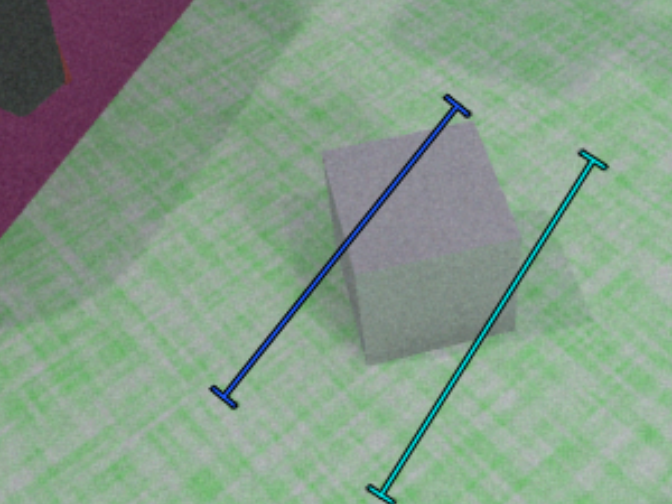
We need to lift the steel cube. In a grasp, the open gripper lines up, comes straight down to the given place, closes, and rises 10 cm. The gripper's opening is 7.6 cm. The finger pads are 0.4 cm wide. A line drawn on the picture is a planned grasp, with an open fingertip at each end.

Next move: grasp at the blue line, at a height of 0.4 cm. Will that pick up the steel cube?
No.
